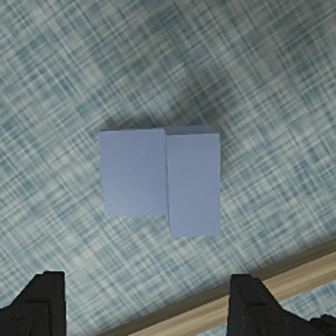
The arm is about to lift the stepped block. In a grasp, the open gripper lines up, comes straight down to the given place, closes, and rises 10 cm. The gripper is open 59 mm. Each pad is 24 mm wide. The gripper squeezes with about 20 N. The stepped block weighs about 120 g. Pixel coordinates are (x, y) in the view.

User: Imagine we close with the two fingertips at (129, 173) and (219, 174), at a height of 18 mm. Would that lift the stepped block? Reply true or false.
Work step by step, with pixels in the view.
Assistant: Way in: clear.
The fingers overlap it by 39 mm from their tips.
Width at the pads: 28 mm
Once gripped, the pads press on it head-on.
Weight: about 120 g
Center of mass: (173, 175), 10 mm horizontally from the middle of where it's gripped
The pads can hold that.
Answer: true
